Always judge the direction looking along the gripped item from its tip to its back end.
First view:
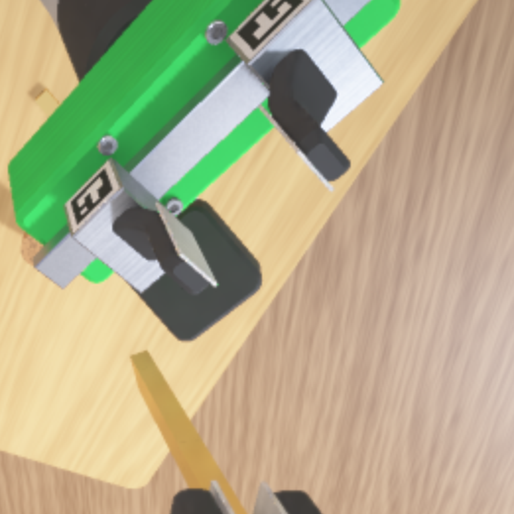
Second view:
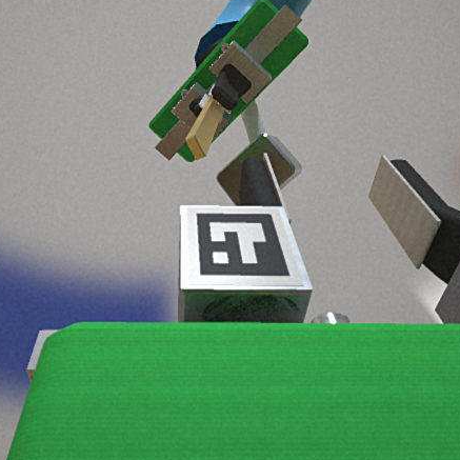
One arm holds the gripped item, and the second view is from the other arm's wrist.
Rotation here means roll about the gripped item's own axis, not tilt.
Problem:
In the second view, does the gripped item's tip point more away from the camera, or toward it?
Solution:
Toward
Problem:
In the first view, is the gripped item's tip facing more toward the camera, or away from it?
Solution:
Away
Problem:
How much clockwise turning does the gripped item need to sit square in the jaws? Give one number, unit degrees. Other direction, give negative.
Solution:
-21
